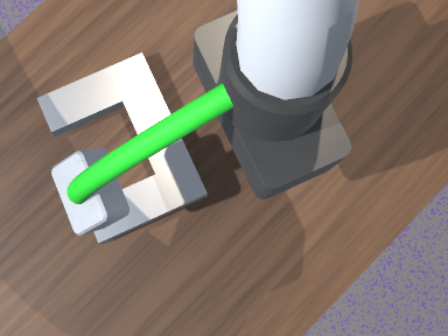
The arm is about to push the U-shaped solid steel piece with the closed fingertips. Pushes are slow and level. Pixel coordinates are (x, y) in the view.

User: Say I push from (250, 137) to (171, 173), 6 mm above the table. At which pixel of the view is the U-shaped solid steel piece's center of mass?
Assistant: (131, 143)

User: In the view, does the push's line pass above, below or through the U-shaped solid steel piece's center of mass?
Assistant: Below it

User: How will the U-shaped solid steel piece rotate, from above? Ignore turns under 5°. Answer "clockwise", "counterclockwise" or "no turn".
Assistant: clockwise
